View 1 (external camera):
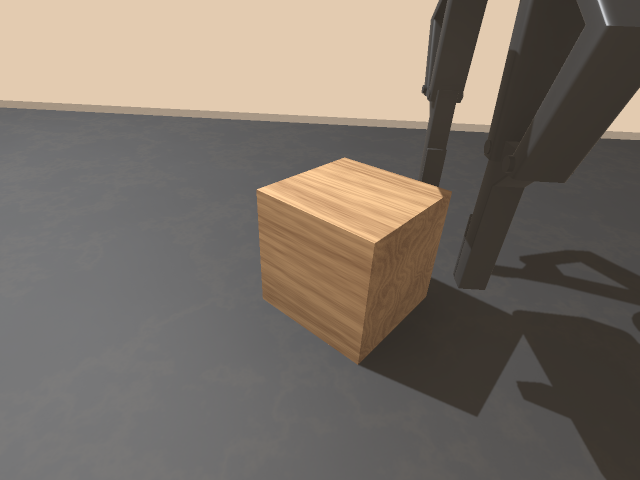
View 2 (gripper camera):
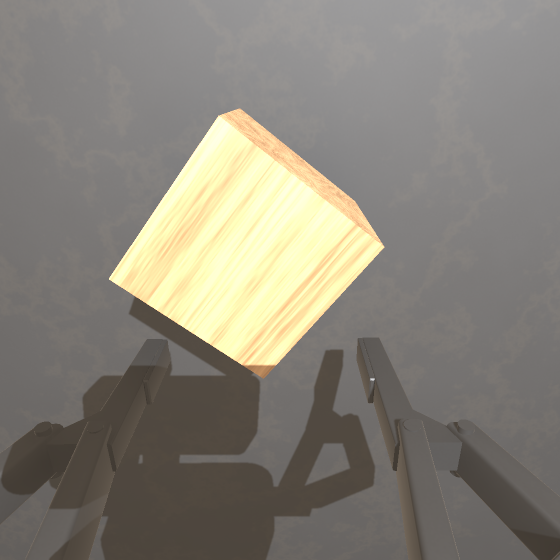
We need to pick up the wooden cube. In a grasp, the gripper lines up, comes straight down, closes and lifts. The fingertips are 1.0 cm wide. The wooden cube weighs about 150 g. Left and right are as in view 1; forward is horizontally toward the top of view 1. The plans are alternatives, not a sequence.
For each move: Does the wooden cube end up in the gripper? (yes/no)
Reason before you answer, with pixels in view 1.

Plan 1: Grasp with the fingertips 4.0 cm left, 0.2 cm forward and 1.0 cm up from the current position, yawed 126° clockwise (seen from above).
Open fingertips: [303, 184] and [437, 234]
Their height above the table: 5.4 cm
Way in: clear.
The fingers overlap it by 1.0 cm from their tips.
Width at the pads: 6.3 cm
Once gripped, the pads press on it head-on.
Weight: about 150 g
Center of mass: [350, 249], 0.5 cm horizontally from the middle of where it's gripped
The pads can hold that.
Answer: yes

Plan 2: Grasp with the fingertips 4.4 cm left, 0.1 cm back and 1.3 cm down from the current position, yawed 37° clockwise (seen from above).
Open fingertips: [299, 284] and [389, 223]
Their height above the table: 3.1 cm
Way in: clear.
The fingers overlap it by 3.2 cm from their tips.
Width at the pads: 6.3 cm
Once gripped, the pads press on it head-on.
Weight: about 150 g
Center of mass: [350, 249], 0.1 cm horizontally from the middle of where it's gripped
The pads can hold that.
Answer: yes

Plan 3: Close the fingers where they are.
Open fingertips: [465, 275] and [427, 196]
Their height above the table: 4.4 cm
Way in: clear.
The fingers overlap it by 1.9 cm from their tips.
They meet a corner or a slope.
That's too steep for friction to hold.
Answer: no

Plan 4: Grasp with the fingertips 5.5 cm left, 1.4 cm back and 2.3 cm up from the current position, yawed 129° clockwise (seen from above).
Open fingertips: [274, 170] and [413, 226]
Their height above the table: 6.7 cm
Way in: clear.
Between the pads: nothing. They close 0.3 cm short of it.
Answer: no

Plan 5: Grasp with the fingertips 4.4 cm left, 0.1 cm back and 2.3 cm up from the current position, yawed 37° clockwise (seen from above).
Open fingertips: [299, 210] and [399, 163]
Their height above the table: 6.7 cm
Way in: clear.
Between the pads: nothing. They close 0.3 cm short of it.
Answer: no

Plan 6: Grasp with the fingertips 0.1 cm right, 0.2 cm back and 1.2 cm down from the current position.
Open fingertips: [462, 300] and [426, 215]
Their height above the table: 3.2 cm
Way in: clear.
The fingers overlap it by 3.1 cm from their tips.
They meet a corner or a slope.
That's too steep for friction to hold.
Answer: no
